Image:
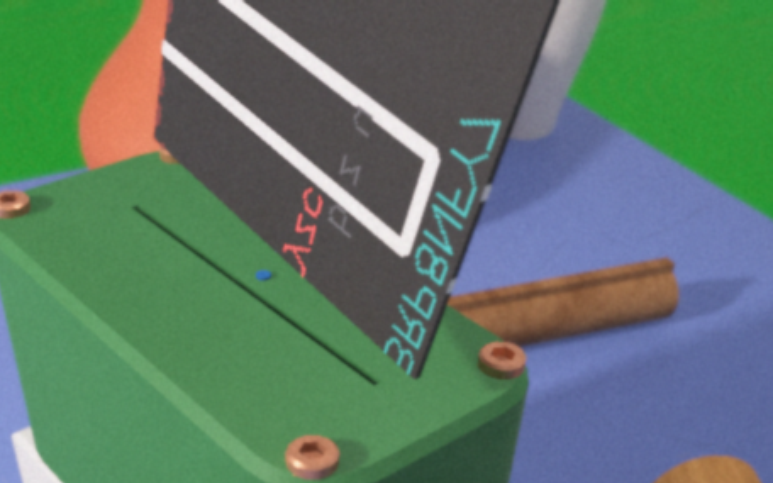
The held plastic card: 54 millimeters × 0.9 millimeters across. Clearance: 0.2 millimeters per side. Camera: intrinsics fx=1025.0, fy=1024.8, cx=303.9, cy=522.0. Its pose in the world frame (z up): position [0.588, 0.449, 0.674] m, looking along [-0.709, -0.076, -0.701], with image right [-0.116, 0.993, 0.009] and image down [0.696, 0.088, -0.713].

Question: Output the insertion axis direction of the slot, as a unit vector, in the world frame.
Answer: [0.00, 0.00, -1.00]

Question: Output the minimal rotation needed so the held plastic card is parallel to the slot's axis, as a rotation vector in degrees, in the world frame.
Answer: [12, -1, 0]

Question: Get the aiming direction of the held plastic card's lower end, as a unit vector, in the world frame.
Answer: [-0.02, -0.20, -0.98]

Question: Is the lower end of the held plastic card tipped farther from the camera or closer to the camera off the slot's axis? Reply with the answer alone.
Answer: Farther

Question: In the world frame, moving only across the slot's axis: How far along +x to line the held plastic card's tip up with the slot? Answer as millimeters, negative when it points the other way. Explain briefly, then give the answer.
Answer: Move right ≈ -4.1 mm, along [-0.16, 0.99, 0.00]
Move farther from the camera ≈ 5.3 mm, along [-0.99, -0.16, 0.00]
x: -4.1 × -0.16 + 5.3 × -0.99 = -4.6 mm
Final answer: -4.6

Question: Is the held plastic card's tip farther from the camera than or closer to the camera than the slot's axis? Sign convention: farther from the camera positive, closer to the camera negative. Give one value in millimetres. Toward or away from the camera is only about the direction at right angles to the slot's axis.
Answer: -5.3

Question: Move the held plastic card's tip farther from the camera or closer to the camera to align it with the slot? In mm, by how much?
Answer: 5.3 mm farther

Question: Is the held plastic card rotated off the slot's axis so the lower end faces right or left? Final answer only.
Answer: Left

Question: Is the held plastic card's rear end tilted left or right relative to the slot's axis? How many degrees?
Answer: 11 degrees right

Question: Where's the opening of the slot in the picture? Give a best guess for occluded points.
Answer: (242, 285)

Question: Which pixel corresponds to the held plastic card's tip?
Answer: (273, 248)

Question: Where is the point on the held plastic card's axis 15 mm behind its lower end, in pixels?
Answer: (298, 133)

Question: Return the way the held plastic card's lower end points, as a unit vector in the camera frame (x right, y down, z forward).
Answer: [-0.21, 0.67, 0.71]

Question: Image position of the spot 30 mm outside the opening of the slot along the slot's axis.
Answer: (233, 49)

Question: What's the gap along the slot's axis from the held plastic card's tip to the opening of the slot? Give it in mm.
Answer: 8.4 mm

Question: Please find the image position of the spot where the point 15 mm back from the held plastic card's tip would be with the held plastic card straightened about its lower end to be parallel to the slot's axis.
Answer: (272, 128)

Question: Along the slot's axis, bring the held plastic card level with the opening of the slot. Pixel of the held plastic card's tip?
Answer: (274, 306)
